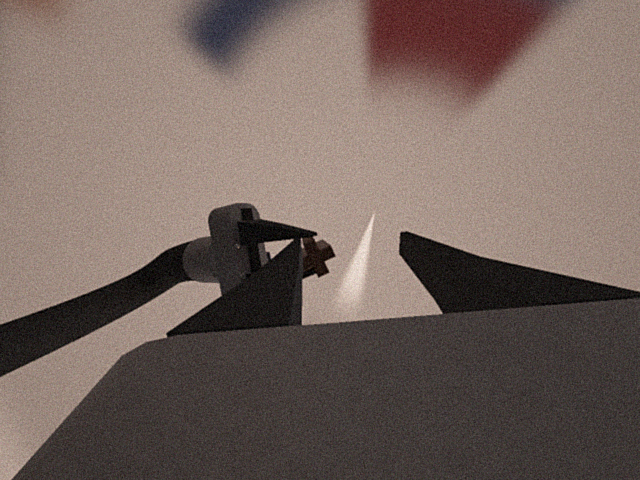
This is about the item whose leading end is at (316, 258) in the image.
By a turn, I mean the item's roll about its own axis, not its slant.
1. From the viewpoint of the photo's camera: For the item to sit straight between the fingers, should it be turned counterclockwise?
No
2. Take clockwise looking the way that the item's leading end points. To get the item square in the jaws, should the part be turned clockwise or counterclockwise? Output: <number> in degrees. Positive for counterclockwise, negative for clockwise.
16
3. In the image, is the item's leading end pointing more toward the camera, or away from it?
Toward
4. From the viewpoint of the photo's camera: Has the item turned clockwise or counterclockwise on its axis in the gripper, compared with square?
Counterclockwise
